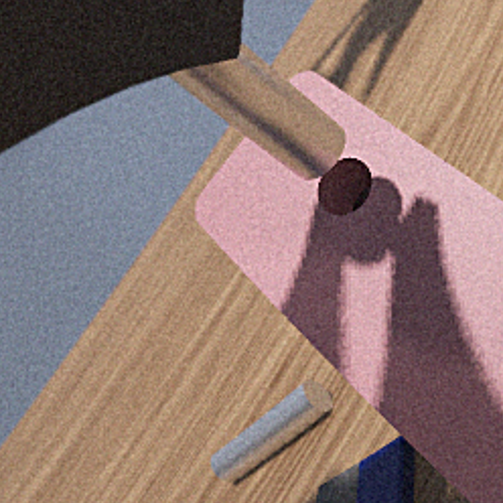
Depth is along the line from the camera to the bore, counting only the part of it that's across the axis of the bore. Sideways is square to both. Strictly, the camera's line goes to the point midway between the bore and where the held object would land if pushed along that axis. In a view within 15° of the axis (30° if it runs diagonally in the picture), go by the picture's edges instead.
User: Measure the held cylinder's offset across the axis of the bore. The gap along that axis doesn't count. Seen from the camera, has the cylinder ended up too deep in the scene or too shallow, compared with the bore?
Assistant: Too shallow
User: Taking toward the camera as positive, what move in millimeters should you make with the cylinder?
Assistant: -2 mm
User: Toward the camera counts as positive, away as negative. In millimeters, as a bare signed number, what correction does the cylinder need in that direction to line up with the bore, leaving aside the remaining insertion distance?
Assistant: -2
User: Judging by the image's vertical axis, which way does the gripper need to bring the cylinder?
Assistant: Down
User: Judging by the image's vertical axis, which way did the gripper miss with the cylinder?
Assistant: Up
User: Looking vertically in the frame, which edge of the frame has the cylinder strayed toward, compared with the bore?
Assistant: The top edge
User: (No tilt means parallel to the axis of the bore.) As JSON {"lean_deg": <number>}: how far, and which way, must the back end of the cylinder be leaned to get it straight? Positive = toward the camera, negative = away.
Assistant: {"lean_deg": 17}
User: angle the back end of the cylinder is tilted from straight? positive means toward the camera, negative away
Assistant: -17°
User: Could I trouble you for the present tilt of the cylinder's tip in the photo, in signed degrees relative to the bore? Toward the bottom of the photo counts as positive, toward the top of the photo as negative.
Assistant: +2°
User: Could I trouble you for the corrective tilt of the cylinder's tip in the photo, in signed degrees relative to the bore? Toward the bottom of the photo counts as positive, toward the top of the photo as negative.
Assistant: -2°
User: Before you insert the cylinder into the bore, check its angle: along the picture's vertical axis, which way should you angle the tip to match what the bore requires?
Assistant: Up
